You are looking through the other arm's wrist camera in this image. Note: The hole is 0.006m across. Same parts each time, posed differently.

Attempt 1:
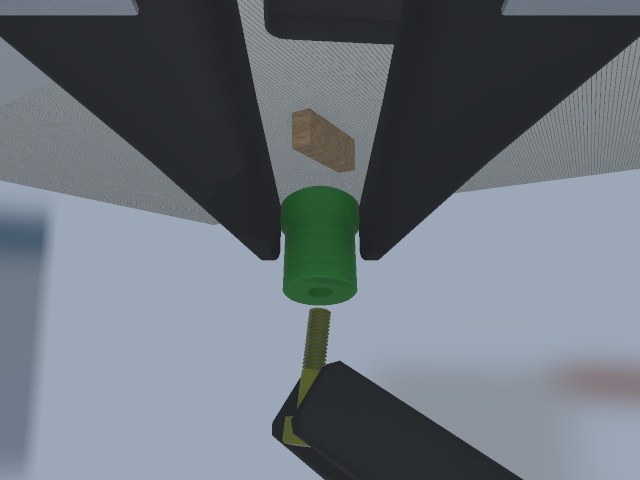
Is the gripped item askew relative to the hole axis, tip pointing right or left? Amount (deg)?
6.1° right
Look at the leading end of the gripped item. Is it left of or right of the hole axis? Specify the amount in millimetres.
0 mm
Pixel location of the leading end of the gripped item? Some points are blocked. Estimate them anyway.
(320, 311)
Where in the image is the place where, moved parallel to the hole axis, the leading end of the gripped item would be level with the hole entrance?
(320, 286)
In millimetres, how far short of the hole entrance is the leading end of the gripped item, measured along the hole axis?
6 mm

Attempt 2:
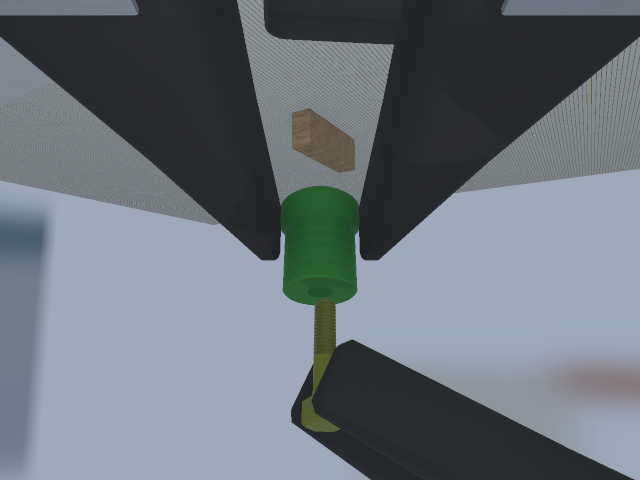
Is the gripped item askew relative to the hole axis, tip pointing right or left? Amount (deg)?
0.6° right
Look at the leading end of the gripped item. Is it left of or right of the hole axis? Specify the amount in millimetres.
1 mm right
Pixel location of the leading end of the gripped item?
(325, 304)
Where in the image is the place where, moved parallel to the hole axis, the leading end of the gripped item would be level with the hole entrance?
(325, 293)
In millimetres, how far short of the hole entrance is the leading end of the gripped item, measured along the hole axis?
3 mm
